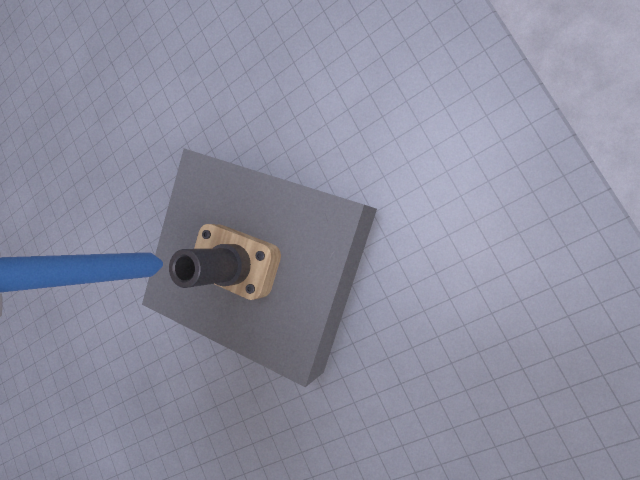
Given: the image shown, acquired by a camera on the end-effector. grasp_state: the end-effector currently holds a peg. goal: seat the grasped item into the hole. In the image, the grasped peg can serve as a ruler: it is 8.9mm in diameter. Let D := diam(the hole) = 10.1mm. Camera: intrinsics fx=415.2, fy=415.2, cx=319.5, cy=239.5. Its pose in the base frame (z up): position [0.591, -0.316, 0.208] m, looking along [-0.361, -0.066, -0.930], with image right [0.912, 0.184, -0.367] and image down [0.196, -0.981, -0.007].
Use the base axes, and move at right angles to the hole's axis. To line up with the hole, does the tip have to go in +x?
No
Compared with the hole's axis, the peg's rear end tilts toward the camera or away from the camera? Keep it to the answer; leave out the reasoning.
Away
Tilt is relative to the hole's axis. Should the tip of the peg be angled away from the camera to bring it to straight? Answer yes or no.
yes
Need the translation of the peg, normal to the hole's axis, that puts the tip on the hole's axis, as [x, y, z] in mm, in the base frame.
[-1.6, -3.0, 0.0]
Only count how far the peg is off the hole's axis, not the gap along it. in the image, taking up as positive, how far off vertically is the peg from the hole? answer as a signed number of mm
+2.5 mm
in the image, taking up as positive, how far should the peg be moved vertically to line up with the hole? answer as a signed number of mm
-2.5 mm
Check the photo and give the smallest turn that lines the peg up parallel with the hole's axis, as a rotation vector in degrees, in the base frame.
[-1, 2, 0]
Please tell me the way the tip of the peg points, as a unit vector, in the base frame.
[0.03, 0.01, -1.00]
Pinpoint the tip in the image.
[159, 263]
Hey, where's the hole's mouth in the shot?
[183, 268]
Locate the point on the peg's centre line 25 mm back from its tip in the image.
[100, 268]
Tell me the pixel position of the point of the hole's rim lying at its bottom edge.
[184, 280]
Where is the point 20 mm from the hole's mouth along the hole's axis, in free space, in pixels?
[146, 271]
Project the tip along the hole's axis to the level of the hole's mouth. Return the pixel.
[188, 262]
